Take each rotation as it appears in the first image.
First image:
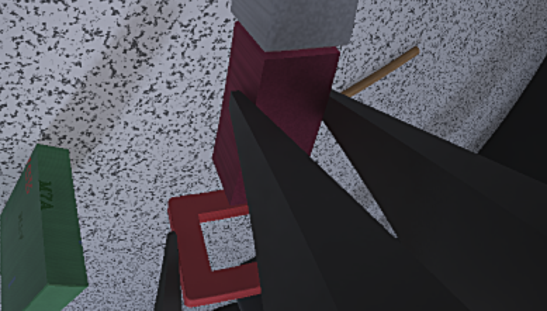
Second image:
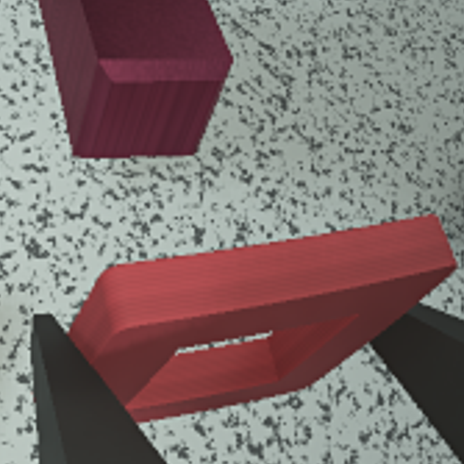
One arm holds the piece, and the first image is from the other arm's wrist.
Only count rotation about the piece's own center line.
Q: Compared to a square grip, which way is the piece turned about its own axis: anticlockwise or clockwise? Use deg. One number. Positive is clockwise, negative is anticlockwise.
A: 2

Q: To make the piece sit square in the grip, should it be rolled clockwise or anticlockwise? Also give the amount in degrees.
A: Anticlockwise, 2 degrees
